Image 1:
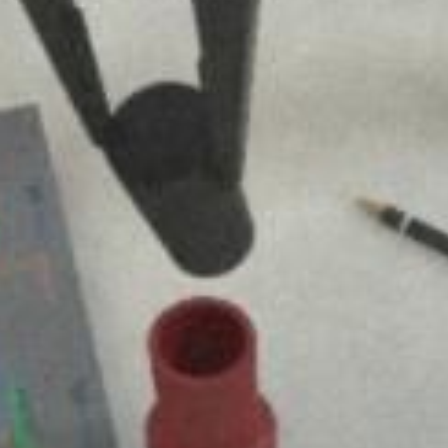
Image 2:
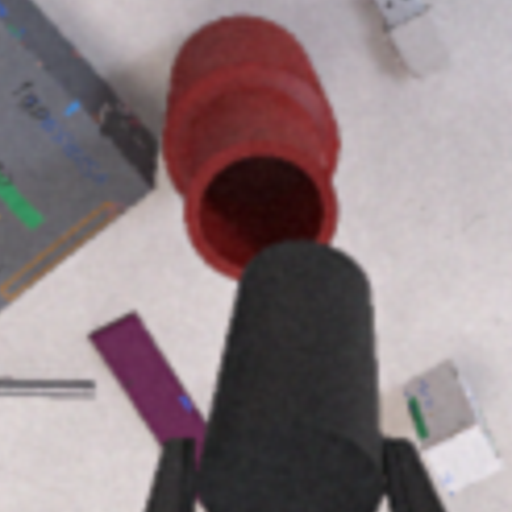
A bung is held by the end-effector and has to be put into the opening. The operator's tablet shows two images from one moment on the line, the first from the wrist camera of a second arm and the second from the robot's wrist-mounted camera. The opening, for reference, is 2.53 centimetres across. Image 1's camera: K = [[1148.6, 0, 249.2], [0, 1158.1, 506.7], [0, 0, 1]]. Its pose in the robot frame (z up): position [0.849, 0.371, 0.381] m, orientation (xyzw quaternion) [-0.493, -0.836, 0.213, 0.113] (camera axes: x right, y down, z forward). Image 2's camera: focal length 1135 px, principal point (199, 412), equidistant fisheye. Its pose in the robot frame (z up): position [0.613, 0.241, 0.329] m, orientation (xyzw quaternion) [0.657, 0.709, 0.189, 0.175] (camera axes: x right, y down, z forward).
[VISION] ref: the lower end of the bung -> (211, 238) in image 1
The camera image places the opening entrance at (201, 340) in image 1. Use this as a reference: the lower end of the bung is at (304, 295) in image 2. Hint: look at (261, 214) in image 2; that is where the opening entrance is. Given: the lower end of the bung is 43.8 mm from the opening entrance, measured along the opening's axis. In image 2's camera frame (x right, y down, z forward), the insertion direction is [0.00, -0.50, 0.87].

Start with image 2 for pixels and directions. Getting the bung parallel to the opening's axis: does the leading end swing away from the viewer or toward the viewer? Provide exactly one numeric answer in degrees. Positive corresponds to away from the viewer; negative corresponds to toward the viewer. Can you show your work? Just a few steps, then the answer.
Leading end at (304, 295)
30 mm back along its center line: (295, 421)
If it were straight, that would be at (321, 381)
The difference has a component of 38.7 px away from the viewer
At about 6.01 px/mm, that's 38.7 / 6.01 = 6.4 mm
Its rear end leans asin(6.4 / 30) = 12° that way, so its leading end points toward the viewer
=> 12

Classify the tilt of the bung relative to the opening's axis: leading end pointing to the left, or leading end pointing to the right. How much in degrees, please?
right, 9 degrees

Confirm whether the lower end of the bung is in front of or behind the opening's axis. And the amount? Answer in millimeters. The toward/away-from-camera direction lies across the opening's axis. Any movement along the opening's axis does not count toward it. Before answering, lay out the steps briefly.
Image 2: leading end at (304, 295), opening at (261, 214)
Image 1: leading end at (211, 238), opening at (201, 340)
Let g be the gap along the axis, d the offset away from image 2's camera, and s the offset to the right in image 2
s ≈ 5.1 mm
In image 2 it looks 14.4 mm out along the axis: 0.34 g + 0.94 d - 0.03 s = 14.4
In image 1 it looks 24.9 mm out along the axis: 0.59 g - 0.76 d - 0.27 s = 24.9
Solving: g = 44.0 mm, d = -0.4 mm
=> in front, 0.4 mm
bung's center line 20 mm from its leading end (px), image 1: (189, 193)
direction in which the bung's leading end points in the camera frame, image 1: [0.23, 0.30, 0.93]
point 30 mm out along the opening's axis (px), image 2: (270, 271)
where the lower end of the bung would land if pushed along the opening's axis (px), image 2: (286, 207)
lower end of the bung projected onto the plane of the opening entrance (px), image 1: (219, 342)
